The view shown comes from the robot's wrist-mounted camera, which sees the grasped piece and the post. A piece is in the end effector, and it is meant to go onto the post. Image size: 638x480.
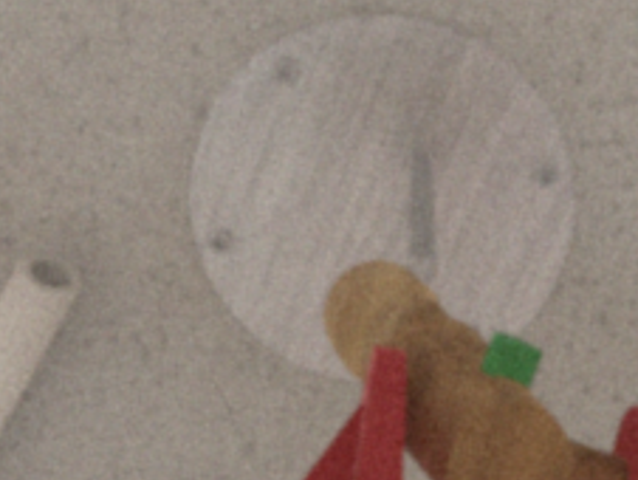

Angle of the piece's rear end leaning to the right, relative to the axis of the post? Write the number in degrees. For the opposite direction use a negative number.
+16
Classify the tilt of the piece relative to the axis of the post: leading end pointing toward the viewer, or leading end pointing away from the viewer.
Away
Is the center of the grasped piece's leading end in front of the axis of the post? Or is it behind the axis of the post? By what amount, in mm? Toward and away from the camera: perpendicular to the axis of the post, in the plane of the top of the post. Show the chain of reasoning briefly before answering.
Leading end at (375, 312), post at (422, 269)
Gap along the axis ≈ 30.0 mm
Pushed straight on, it lands at (383, 236)
Its miss has a component of 30.3 px toward the viewer
Scale that way ≈ 5.27 px/mm
Offset = 30.3 / 5.27 = 5.7 mm
Final answer: 5.7 mm in front
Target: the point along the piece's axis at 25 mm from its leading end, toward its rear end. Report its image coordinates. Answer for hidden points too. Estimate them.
(424, 370)
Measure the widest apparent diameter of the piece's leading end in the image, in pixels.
108
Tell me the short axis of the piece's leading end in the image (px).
101
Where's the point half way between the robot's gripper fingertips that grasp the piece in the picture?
(505, 408)
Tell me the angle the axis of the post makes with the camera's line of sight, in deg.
23
